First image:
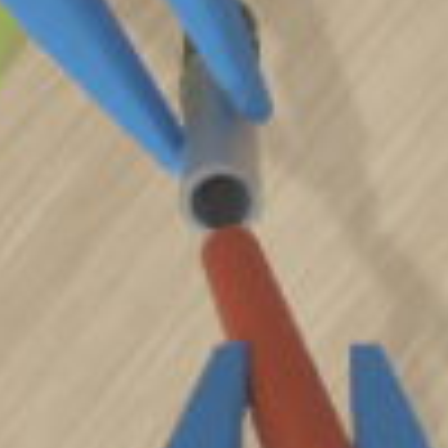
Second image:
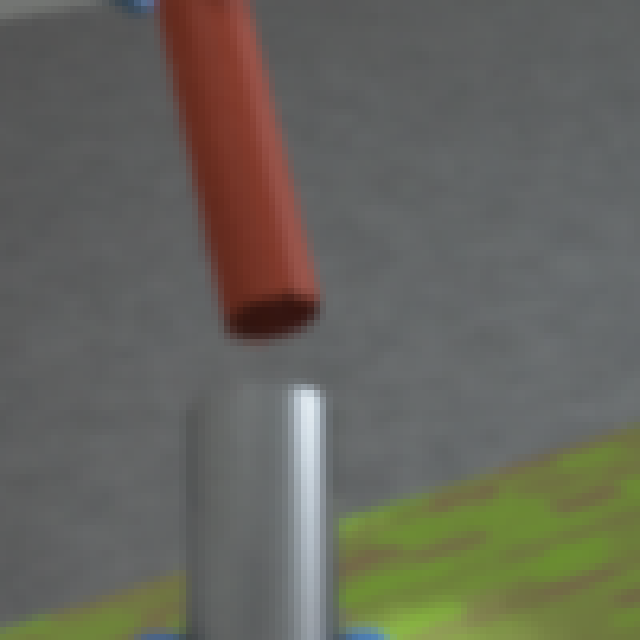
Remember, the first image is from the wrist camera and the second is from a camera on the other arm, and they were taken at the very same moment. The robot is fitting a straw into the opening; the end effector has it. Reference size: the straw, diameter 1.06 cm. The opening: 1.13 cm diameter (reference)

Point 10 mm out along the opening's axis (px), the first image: [220, 229]

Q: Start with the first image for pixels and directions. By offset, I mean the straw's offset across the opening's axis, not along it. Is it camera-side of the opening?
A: No.
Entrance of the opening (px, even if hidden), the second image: [260, 412]

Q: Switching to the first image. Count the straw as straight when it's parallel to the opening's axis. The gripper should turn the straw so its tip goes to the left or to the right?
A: So the tip goes to the right.

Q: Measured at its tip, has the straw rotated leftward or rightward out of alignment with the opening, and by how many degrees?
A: Leftward, 8°
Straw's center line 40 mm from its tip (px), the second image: [204, 20]

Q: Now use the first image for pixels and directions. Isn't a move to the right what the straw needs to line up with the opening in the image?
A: No

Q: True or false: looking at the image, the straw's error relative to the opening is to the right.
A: True
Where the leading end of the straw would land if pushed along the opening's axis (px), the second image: [273, 426]
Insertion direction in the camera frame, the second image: [0.01, 0.89, -0.45]
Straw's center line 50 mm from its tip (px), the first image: [284, 393]
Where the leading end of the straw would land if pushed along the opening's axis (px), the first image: [230, 219]
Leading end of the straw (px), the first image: [230, 254]
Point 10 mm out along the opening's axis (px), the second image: [259, 324]
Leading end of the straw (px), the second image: [272, 317]
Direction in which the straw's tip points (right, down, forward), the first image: [-0.21, -0.25, 0.95]
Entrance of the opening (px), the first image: [220, 202]

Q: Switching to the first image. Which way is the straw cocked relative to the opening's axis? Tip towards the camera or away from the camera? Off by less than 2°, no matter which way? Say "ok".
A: Away

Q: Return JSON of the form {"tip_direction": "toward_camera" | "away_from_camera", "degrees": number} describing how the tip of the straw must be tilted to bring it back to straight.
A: {"tip_direction": "toward_camera", "degrees": 7}

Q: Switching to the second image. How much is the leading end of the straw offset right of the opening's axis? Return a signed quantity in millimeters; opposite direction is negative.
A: 1.3

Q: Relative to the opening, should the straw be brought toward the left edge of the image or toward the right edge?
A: It should be brought toward the left edge.

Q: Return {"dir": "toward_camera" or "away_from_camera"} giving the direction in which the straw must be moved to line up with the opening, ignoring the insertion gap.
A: {"dir": "toward_camera"}
